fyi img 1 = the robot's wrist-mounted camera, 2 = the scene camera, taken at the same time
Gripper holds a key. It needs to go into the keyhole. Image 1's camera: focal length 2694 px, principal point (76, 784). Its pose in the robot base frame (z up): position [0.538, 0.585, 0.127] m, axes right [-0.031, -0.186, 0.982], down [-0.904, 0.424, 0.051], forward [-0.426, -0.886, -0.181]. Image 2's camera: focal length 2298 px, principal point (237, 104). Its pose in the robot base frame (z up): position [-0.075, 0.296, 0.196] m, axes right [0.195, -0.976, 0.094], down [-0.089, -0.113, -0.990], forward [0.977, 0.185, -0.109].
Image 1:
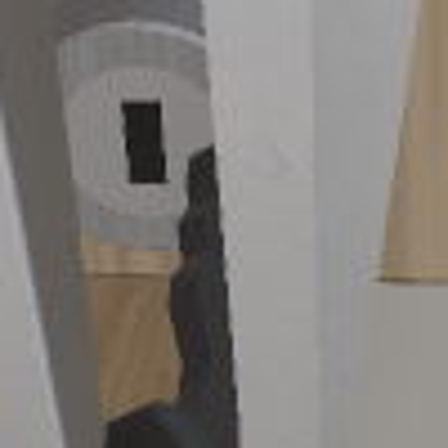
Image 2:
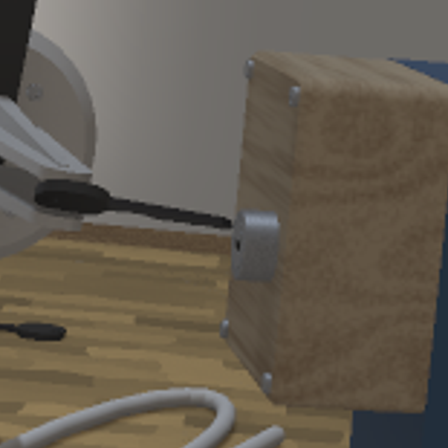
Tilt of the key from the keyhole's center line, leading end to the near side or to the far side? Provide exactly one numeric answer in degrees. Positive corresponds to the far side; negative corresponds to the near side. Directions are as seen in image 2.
+1.0
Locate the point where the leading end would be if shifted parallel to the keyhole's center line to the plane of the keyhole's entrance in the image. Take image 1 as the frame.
(213, 142)
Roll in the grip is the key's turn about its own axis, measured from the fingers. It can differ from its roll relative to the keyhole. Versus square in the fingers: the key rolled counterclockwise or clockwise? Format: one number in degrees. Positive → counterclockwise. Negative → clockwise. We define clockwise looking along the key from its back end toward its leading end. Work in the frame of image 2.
+25.5
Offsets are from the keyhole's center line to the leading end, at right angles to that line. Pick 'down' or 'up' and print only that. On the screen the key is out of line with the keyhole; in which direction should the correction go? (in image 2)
down
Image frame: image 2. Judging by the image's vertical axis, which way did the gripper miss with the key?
Up
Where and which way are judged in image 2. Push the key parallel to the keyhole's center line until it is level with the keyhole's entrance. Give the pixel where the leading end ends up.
(239, 226)
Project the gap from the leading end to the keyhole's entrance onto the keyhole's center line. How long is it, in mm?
2.1 mm
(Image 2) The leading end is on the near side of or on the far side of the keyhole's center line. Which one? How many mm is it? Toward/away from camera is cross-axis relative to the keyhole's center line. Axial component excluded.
0.7 mm to the near side
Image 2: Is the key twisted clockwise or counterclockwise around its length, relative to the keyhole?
Counterclockwise
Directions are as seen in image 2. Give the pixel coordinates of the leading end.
(231, 225)
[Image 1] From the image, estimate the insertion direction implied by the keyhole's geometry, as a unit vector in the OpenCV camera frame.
[0.16, -0.72, 0.67]
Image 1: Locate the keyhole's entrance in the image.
(144, 143)
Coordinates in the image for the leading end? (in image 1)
(209, 159)
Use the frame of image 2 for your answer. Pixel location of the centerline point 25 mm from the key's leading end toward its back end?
(136, 208)
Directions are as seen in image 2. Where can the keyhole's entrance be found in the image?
(237, 244)
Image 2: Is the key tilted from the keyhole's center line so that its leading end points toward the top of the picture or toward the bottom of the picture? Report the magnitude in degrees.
6.3° down
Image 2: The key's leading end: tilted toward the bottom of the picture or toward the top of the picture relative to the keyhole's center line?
Down
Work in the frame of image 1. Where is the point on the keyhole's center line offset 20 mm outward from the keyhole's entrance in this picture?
(99, 320)
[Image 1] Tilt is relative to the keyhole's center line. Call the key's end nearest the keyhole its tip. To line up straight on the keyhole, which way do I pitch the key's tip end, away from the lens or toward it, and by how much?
Toward the lens, 1.8°
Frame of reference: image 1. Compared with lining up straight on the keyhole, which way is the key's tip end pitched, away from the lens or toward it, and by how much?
Away from the lens, 1.8°
